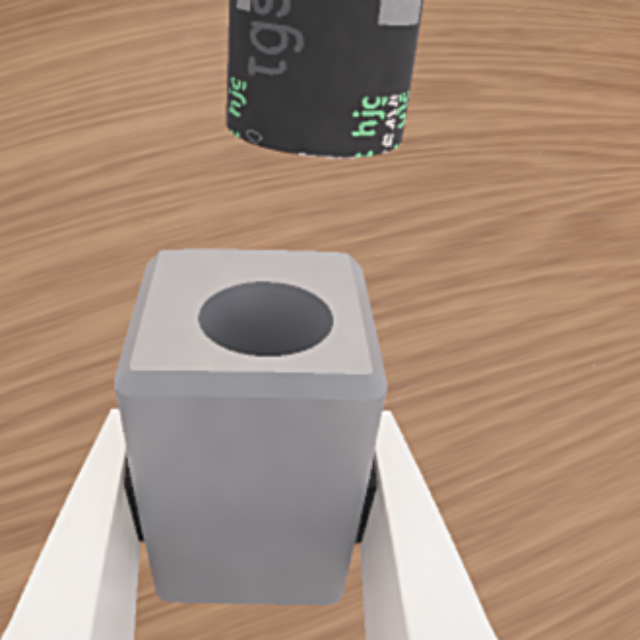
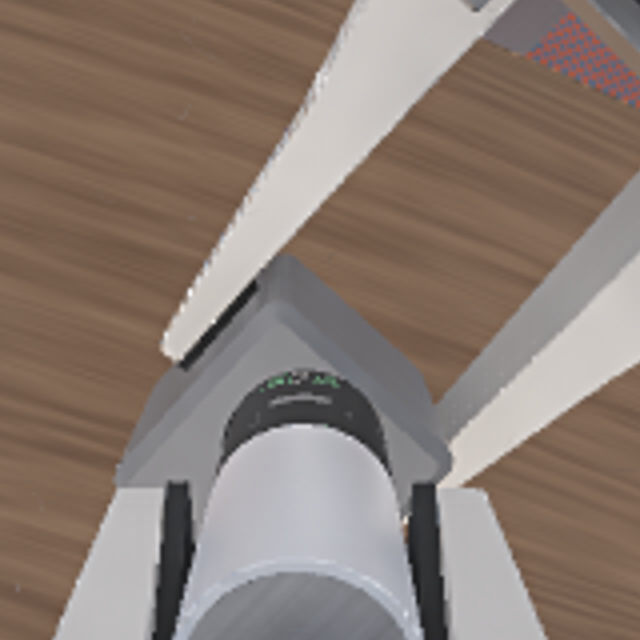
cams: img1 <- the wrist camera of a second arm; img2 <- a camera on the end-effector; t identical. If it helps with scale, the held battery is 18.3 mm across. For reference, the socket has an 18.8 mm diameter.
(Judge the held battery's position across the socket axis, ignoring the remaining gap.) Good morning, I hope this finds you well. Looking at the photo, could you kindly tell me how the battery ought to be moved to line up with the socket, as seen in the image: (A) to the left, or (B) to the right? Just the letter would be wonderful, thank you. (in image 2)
A

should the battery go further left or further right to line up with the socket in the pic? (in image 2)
further left

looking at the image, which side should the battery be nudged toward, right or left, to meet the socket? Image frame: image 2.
left

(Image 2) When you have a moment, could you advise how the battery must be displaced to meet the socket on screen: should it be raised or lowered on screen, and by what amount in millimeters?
Lowered, 8.7 mm

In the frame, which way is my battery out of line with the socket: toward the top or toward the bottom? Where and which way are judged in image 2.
top
